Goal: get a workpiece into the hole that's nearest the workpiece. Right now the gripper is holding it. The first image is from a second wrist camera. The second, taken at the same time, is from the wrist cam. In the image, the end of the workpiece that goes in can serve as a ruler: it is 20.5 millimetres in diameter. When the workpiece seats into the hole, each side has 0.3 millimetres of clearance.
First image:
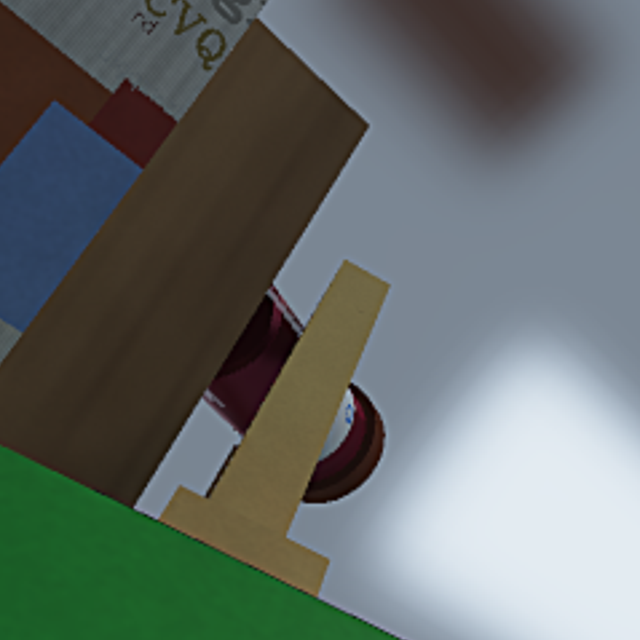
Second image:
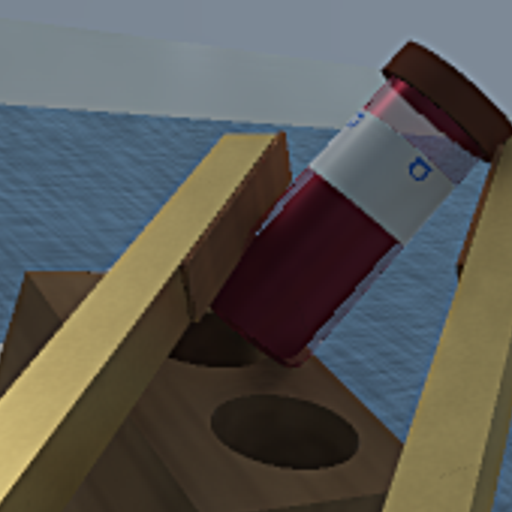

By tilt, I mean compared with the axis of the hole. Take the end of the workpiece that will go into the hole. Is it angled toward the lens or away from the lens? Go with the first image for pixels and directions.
Toward the lens

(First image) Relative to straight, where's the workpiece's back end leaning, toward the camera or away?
It's leaning away from the camera.

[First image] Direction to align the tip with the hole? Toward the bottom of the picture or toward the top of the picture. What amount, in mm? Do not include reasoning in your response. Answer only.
Up, 8 mm
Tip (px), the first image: (218, 319)
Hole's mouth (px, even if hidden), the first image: (227, 261)
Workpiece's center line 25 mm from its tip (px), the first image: (277, 388)
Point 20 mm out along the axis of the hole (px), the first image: (317, 330)
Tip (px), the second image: (245, 331)
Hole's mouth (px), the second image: (203, 337)
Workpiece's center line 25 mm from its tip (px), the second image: (356, 207)
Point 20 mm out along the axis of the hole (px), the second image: (240, 220)
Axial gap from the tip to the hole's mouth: 5 mm
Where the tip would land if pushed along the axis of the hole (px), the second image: (236, 359)
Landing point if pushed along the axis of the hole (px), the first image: (194, 303)

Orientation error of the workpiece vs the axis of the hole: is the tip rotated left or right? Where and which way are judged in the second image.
Left

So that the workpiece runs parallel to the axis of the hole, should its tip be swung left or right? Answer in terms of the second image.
Right

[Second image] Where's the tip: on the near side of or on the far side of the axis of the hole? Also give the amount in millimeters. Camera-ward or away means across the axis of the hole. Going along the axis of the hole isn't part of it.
Near side, 6 mm

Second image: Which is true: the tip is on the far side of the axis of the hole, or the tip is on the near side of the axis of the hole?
Near side
